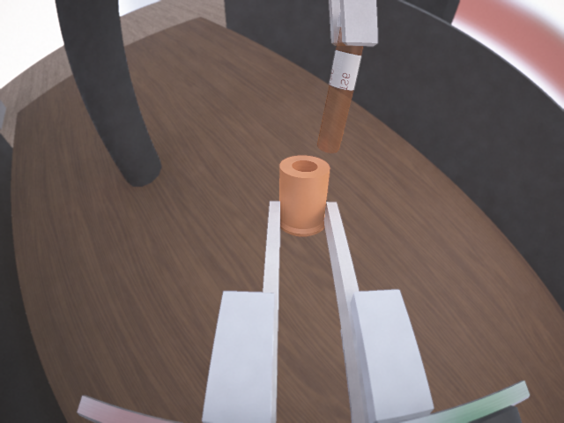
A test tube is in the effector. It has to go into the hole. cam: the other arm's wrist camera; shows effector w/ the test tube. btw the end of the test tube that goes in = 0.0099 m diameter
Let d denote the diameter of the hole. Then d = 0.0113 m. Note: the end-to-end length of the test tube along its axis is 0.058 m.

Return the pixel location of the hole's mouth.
[304, 165]
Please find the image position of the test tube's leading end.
[327, 148]
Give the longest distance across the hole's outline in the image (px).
26
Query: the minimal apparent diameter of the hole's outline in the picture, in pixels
12
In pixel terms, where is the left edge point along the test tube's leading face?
[317, 146]
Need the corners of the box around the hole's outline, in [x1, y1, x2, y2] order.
[291, 160, 317, 171]
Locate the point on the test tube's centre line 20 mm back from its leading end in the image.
[337, 105]
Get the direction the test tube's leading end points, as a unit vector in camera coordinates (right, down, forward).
[-0.12, 0.77, 0.63]
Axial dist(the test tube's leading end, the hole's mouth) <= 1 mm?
No
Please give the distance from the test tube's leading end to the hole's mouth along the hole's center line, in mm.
7
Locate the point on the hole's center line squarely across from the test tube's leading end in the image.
[305, 151]
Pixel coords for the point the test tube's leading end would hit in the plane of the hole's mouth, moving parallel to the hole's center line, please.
[326, 162]
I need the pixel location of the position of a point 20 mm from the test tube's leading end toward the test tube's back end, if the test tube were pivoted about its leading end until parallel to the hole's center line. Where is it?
[331, 104]
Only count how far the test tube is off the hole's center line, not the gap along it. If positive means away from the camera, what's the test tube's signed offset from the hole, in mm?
+5 mm
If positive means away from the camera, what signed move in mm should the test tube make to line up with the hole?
-5 mm
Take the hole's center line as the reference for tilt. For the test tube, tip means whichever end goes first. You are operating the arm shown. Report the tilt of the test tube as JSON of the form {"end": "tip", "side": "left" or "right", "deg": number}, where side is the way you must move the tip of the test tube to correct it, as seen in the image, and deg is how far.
{"end": "tip", "side": "right", "deg": 7}
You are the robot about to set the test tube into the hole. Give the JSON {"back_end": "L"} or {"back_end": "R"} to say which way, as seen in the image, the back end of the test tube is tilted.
{"back_end": "R"}
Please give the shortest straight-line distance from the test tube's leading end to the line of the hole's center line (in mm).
11
